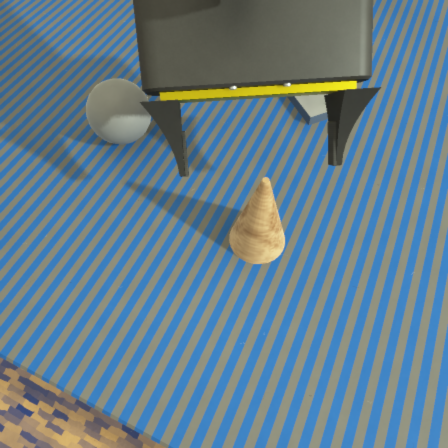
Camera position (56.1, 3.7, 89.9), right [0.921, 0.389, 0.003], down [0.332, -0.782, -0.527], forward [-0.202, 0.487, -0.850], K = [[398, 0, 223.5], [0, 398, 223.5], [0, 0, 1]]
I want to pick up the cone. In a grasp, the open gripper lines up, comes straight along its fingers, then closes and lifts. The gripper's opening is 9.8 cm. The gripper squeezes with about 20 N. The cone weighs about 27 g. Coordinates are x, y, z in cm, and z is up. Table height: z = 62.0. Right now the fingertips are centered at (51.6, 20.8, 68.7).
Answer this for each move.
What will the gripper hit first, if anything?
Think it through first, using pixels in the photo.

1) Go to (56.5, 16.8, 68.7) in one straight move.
Path of the gripper's tip: (260, 170) to (312, 242)
Height above the table: 6.7 cm to 6.7 cm
Nothing is in the way.
Answer: Nothing
